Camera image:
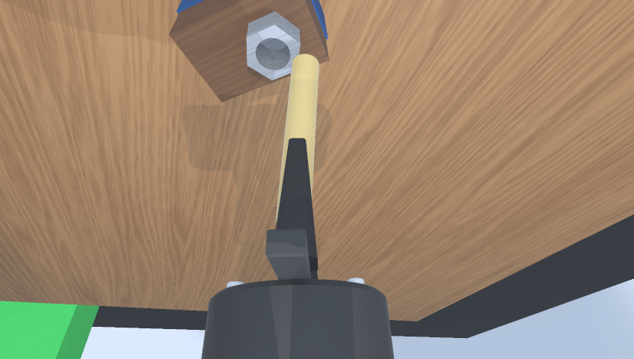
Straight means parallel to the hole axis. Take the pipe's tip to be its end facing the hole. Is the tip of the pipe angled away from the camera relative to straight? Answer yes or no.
no
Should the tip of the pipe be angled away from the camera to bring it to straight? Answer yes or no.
yes
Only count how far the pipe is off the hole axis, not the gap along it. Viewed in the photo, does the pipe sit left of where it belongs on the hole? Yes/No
No
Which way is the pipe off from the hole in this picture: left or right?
right
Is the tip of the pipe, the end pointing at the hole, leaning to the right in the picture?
Yes
